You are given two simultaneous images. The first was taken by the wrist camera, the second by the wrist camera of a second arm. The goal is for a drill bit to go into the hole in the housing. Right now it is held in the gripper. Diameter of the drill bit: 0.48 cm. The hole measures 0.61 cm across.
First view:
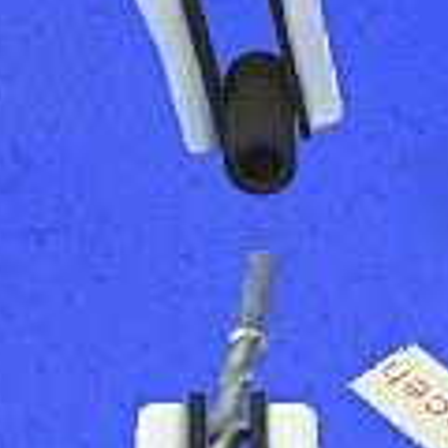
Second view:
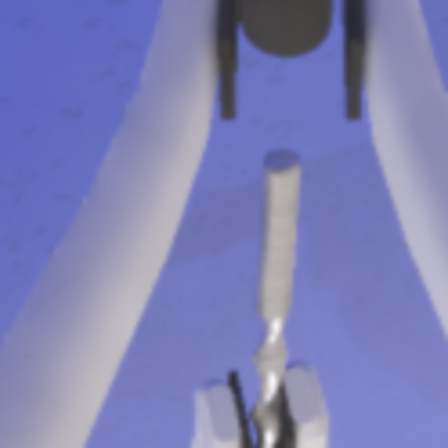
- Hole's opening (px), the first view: (261, 167)
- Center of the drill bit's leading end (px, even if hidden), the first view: (263, 266)
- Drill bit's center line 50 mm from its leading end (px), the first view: (229, 439)
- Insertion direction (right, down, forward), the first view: [-0.01, -0.68, 0.73]
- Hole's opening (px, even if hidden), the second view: (285, 20)
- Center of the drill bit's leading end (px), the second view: (282, 159)
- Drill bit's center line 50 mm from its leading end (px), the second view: (264, 420)
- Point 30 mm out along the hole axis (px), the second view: (277, 152)
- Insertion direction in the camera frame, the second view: [0.05, -0.65, -0.76]
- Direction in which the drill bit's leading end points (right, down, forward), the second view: [0.06, -0.85, -0.53]
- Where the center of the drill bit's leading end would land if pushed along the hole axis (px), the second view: (290, 40)
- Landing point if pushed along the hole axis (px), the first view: (260, 150)

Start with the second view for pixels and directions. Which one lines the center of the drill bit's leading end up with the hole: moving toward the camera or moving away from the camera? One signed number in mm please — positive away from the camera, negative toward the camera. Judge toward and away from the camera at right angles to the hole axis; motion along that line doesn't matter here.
3

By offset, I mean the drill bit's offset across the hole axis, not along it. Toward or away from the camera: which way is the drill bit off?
Toward the camera

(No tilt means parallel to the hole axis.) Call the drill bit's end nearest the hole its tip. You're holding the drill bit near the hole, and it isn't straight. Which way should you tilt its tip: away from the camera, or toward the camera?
toward

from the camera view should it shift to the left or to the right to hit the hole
to the left

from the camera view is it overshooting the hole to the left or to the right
to the right

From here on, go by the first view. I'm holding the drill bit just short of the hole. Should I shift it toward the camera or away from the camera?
I should shift it away from the camera.
